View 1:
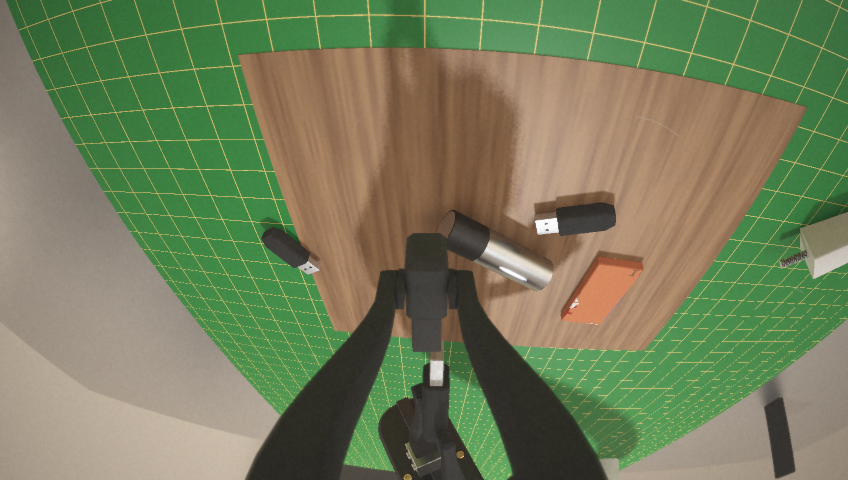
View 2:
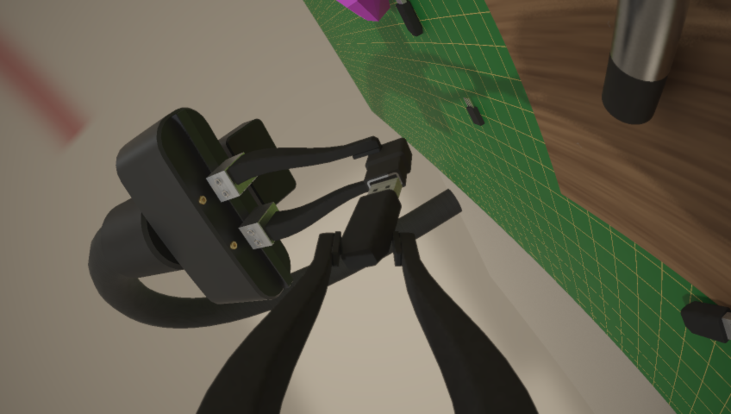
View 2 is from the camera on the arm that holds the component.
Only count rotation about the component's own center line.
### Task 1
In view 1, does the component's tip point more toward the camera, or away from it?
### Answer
Toward

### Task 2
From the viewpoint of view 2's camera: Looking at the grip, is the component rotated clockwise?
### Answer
No
